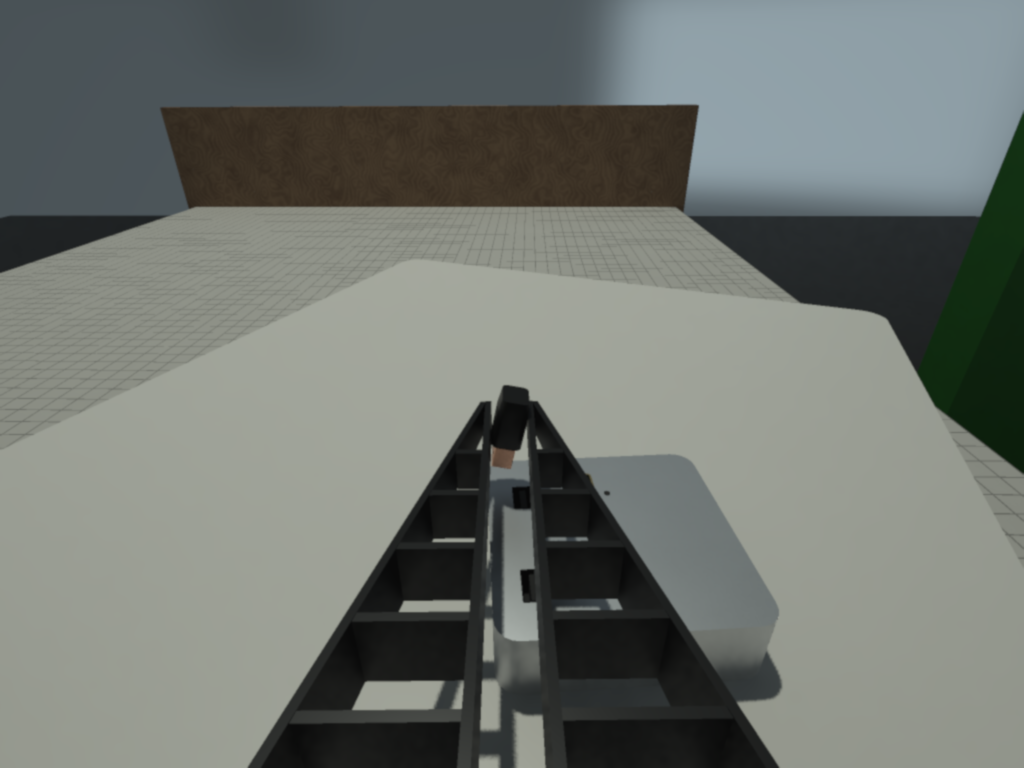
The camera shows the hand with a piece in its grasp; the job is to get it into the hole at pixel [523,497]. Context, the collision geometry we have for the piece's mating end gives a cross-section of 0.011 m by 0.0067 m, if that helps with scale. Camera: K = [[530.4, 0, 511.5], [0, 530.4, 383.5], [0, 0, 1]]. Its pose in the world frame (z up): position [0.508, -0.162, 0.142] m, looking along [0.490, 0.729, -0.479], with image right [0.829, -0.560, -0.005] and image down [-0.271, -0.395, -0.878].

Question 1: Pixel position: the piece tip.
(501, 458)
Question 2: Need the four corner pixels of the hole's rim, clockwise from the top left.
(511, 486), (532, 486), (535, 508), (513, 509)
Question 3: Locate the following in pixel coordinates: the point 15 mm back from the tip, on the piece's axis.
(509, 421)
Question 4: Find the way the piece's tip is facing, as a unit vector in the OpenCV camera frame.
[-0.20, 0.87, 0.45]
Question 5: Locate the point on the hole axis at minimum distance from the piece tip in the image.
(523, 471)
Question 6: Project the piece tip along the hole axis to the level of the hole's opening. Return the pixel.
(501, 484)
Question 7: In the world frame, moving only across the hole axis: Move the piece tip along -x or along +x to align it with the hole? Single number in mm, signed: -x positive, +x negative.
-2.3
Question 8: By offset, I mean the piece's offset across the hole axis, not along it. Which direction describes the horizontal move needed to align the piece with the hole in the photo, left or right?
Right
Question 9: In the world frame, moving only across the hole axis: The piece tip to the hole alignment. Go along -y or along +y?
-y
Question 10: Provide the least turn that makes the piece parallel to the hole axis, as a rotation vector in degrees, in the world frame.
[-5, -10, 0]
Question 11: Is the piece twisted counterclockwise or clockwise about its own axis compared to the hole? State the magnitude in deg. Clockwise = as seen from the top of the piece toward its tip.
3° clockwise
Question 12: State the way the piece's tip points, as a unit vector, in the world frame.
[-0.18, 0.09, -0.98]
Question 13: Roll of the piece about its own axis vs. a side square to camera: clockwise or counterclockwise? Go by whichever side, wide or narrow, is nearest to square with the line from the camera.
counterclockwise
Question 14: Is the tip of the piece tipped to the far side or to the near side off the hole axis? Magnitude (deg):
2° to the near side
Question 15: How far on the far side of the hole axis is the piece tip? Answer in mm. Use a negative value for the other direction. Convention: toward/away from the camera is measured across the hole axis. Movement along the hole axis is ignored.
6.9
